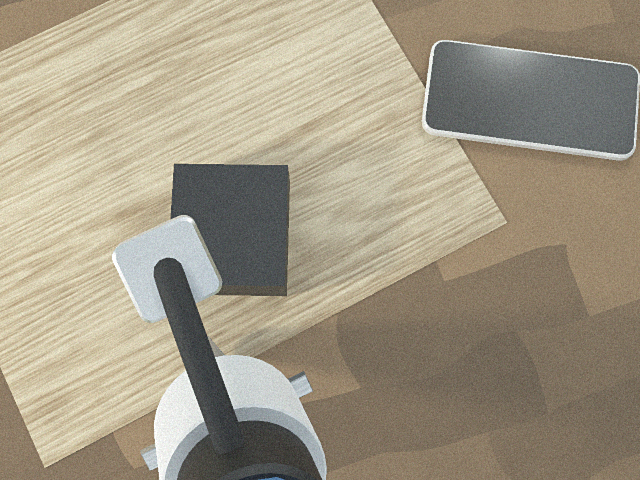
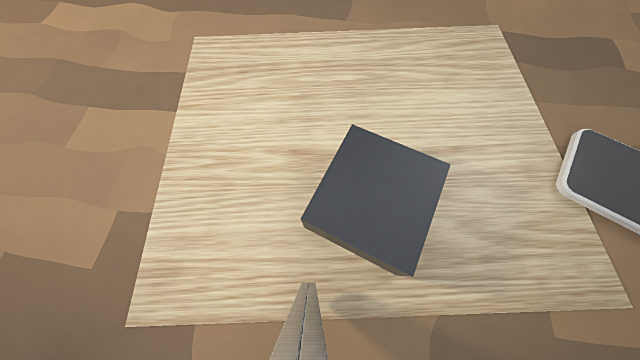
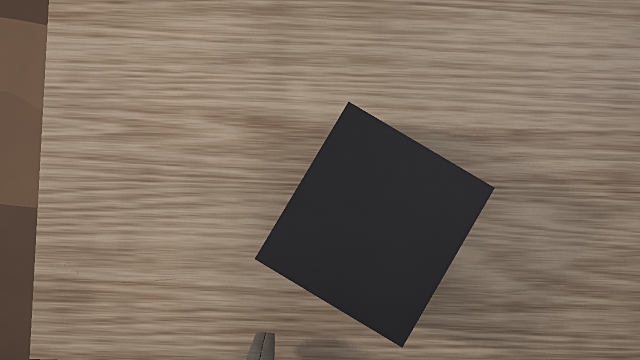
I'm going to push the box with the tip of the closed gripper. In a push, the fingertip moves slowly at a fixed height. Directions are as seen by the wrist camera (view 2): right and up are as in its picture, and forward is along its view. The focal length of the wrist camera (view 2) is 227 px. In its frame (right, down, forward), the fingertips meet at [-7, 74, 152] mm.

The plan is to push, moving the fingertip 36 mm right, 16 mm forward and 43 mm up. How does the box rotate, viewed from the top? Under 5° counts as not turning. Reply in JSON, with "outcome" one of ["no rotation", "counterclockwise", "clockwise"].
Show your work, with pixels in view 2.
The push goes from [308, 290] to [358, 222].
In view 2, it goes mostly up.
The center of mass is at [373, 197].
The push's line passes through the center of mass.
Pushing up, through the center of mass, slides it with almost no turn.
Answer: {"outcome": "no rotation"}

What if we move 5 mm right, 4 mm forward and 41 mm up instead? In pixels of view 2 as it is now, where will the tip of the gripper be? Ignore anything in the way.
[316, 228]
